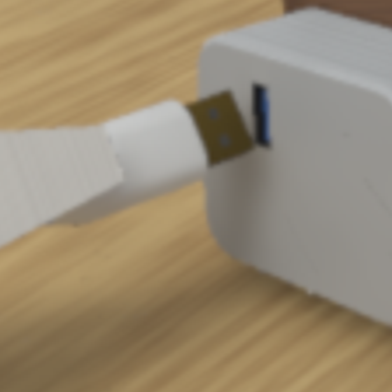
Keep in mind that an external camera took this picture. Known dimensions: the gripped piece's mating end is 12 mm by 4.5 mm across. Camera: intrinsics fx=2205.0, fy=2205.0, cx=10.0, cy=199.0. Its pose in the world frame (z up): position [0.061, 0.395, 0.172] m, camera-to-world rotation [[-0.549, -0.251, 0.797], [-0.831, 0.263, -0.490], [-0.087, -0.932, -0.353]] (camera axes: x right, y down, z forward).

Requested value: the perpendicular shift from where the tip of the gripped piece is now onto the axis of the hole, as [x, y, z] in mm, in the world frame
[-0.8, 0.0, 0.0]
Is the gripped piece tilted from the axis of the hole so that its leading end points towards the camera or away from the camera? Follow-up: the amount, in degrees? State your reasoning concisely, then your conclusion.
If it were straight, the gripped piece would be seen about 54° from end-on
It's seen about 56° from end-on
Its tail end leans 56 - 54 = 2° away from the camera, so its leading end points towards the camera
So: 2 degrees towards
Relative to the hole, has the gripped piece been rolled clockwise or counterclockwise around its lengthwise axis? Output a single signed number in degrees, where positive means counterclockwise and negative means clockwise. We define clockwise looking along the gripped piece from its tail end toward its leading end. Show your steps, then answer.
Across its leading end, its midline runs from (225, 91) to (250, 151)
Matched to the hole, that would run from (234, 90) to (240, 151)
So it's rolled about 30° counterclockwise
So: 30
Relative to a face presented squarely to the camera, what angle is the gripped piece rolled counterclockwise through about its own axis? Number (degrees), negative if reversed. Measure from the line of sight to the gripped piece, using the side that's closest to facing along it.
5
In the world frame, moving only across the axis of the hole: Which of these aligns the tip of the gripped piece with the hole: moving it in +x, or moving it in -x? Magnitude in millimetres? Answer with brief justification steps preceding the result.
Move down in the image ≈ 0.3 mm, along [-0.40, 0.00, -0.92]
Move away from the camera ≈ -0.7 mm, along [0.92, 0.00, -0.40]
x: 0.3 × -0.4 + -0.7 × 0.92 = -0.8 mm
So: 0.8 mm -x
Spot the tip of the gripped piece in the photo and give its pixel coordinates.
(237, 121)
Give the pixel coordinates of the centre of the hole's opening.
(261, 115)
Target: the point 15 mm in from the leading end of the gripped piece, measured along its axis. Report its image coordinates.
(172, 145)
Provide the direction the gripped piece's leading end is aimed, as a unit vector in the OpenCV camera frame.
[0.83, -0.30, 0.46]
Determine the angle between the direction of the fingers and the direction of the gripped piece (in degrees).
4
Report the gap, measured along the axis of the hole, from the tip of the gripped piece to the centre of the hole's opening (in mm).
4.9
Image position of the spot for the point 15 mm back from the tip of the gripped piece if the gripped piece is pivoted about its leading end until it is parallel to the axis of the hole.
(172, 141)
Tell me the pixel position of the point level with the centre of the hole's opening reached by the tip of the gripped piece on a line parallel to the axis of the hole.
(258, 114)
